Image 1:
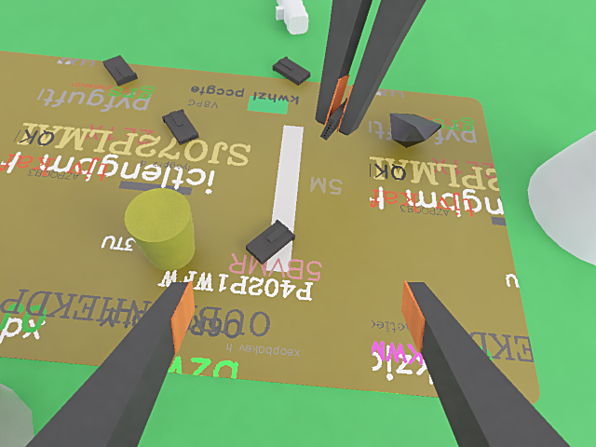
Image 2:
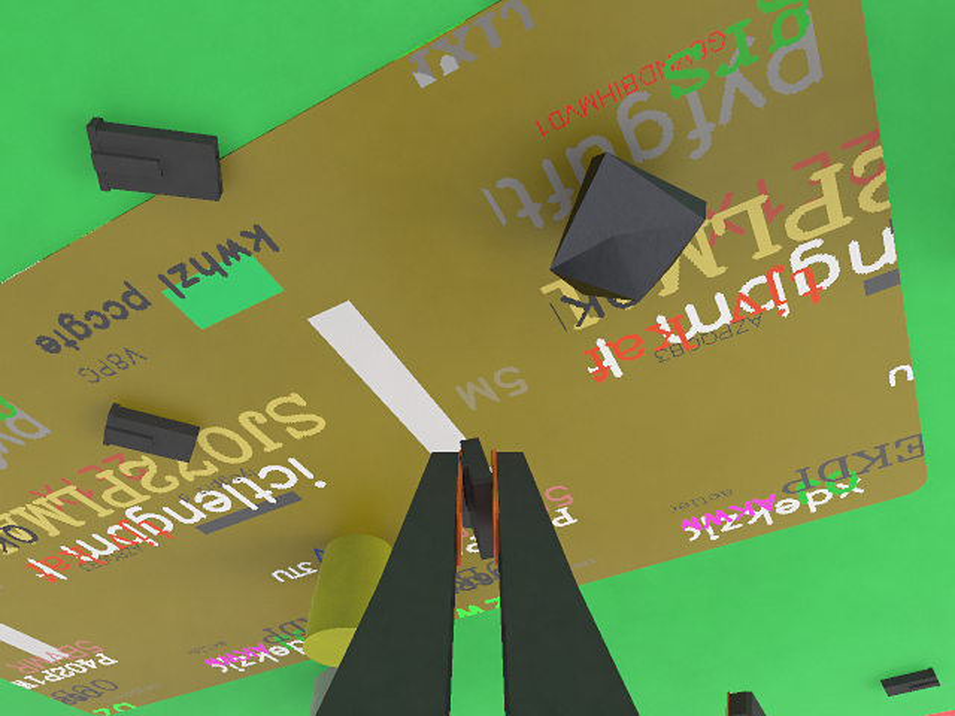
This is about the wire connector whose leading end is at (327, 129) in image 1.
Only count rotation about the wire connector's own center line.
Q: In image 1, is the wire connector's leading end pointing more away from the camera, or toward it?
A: Toward
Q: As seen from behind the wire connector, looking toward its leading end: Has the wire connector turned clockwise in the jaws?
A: No
